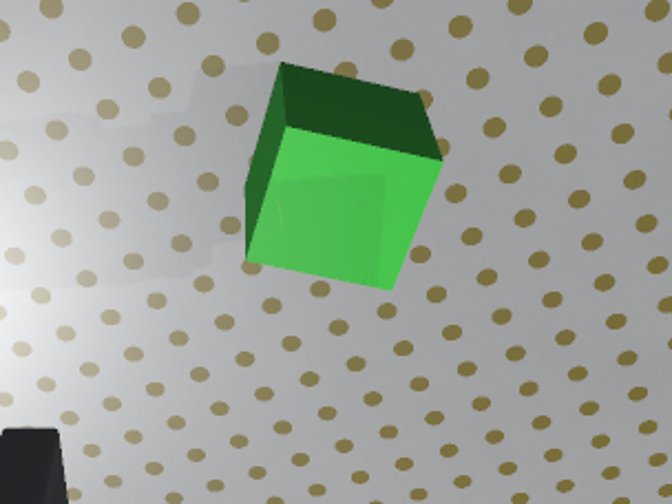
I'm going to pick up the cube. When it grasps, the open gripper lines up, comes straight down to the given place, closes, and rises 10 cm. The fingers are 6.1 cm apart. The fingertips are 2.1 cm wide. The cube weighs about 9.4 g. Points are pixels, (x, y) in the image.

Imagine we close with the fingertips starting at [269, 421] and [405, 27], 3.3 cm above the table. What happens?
The fingers miss it, and close on air.
